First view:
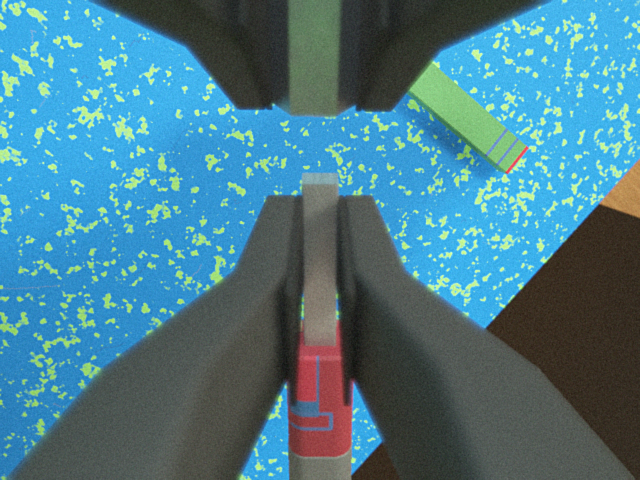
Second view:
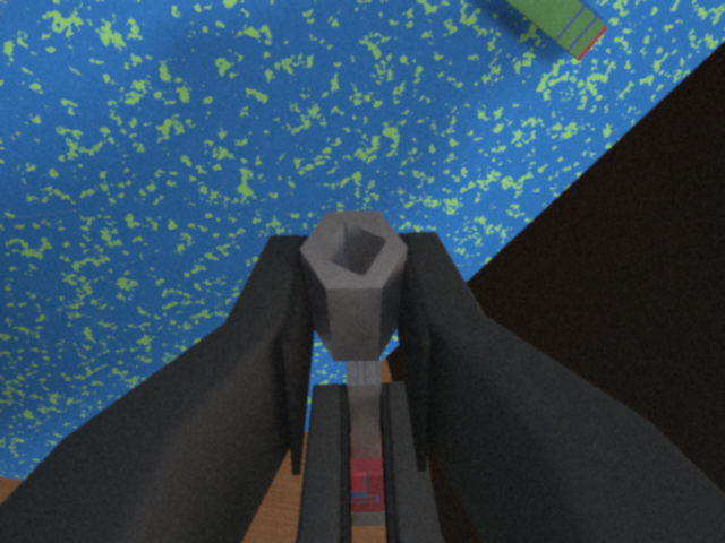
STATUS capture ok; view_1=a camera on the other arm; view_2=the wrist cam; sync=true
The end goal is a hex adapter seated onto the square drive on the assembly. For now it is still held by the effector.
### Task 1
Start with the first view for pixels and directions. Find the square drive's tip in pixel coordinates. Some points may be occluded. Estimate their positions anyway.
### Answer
(320, 178)
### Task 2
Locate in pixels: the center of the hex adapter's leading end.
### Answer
(314, 104)
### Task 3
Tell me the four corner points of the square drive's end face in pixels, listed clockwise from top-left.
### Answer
(302, 172), (337, 172), (338, 184), (301, 184)
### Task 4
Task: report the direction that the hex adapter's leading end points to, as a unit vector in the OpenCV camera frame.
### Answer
[-0.02, 0.84, 0.54]
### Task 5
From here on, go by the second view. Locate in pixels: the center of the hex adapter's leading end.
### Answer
(355, 327)
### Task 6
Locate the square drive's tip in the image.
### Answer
(363, 369)
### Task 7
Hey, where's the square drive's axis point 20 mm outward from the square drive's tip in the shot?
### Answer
(360, 305)
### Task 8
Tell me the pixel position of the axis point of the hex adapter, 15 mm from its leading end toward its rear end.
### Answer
(354, 281)
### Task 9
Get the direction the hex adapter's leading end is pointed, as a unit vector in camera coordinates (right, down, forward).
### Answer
[0.00, 0.53, 0.85]
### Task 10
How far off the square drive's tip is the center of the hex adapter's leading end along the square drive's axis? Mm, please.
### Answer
13 mm
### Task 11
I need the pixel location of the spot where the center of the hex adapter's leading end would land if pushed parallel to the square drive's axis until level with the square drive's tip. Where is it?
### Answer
(357, 365)
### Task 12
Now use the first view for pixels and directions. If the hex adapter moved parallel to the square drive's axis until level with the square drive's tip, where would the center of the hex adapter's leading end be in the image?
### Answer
(314, 176)
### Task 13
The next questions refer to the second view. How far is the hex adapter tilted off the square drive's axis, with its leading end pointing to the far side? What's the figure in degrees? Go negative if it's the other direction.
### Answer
+8
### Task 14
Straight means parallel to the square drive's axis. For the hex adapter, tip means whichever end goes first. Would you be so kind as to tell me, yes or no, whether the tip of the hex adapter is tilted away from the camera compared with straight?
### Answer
Yes
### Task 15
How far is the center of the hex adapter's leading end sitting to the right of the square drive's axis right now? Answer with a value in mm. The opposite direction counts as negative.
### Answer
-1
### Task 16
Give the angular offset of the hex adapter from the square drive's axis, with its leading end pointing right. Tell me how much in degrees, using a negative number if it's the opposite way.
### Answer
-1
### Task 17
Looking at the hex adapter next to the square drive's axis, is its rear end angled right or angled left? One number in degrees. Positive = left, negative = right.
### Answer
-1
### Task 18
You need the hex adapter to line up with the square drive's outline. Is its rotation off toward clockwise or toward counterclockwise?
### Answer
It's off toward clockwise.
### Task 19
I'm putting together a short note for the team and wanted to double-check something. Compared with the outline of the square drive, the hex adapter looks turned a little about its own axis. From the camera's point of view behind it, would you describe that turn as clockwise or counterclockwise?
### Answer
Clockwise
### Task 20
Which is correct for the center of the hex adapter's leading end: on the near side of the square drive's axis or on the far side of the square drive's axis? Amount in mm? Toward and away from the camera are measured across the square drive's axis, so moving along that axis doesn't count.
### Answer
far side, 1 mm
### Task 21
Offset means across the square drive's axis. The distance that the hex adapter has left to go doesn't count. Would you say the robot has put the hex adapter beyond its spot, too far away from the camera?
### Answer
Yes
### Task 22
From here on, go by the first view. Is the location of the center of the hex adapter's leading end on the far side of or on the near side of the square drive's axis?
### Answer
far side
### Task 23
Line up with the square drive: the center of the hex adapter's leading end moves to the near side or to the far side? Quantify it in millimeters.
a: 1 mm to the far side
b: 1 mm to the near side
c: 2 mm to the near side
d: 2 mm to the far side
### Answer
b
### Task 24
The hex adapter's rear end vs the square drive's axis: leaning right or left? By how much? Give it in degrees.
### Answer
right, 1°
